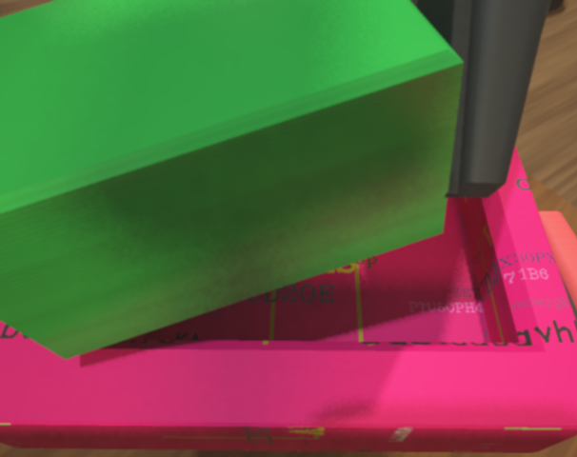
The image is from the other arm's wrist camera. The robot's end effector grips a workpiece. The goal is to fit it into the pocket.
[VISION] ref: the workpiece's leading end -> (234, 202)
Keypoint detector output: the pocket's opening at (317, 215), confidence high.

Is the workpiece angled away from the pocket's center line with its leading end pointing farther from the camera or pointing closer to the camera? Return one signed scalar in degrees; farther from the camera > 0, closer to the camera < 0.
-2
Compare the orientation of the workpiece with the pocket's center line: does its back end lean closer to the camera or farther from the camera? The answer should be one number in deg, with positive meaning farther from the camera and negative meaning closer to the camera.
+2
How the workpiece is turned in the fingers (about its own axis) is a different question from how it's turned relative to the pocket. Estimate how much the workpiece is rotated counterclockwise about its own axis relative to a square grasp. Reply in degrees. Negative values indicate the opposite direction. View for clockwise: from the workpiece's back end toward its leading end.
+15
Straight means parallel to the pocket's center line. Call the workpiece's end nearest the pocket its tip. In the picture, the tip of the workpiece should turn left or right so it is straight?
left
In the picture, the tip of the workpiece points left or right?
right
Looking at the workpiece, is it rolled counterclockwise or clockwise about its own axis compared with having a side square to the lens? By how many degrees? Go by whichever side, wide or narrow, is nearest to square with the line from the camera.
8° clockwise
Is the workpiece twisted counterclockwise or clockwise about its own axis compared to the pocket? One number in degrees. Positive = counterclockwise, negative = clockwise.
+16
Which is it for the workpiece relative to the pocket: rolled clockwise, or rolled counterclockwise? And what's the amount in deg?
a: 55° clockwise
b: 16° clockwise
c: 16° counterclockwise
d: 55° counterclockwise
c
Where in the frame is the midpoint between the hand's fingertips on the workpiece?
(199, 187)
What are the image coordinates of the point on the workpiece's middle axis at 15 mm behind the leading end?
(197, 122)
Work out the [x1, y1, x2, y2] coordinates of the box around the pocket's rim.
[112, 127, 525, 337]
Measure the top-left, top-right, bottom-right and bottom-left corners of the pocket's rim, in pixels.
(165, 127), (468, 129), (525, 337), (112, 333)
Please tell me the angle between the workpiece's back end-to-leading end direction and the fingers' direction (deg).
48
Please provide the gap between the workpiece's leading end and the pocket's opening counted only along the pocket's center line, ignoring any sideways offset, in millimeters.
5
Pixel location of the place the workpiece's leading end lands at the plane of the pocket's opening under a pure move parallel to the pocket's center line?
(238, 221)
